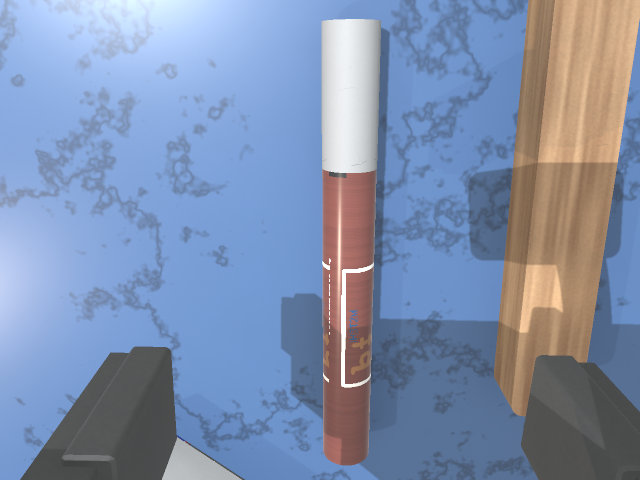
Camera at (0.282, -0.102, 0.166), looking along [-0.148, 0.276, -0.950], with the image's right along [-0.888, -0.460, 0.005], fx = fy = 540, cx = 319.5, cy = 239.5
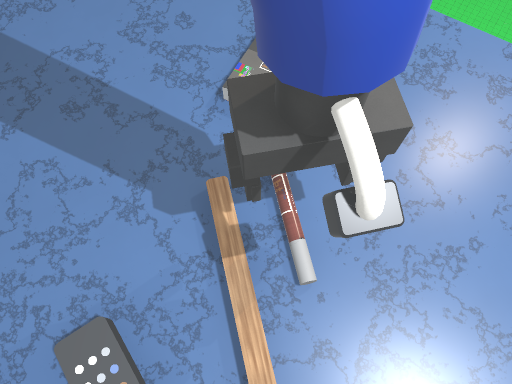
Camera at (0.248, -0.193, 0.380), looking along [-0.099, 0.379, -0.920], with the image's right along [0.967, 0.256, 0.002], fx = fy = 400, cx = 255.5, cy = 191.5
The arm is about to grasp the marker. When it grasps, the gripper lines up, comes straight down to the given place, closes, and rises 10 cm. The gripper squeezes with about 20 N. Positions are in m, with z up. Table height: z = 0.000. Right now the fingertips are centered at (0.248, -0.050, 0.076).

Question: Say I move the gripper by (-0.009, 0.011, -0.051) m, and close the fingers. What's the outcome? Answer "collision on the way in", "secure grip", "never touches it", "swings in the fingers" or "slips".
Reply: never touches it

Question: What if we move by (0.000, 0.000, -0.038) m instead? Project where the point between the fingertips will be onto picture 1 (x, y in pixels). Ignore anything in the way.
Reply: (342, 313)

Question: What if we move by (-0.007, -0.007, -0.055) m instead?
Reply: (373, 274)

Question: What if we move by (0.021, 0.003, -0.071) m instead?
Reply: (274, 246)

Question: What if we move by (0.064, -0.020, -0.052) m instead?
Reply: (157, 120)

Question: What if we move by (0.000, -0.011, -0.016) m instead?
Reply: (372, 315)

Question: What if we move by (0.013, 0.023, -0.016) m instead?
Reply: (252, 410)

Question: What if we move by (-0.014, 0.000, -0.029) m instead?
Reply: (393, 351)
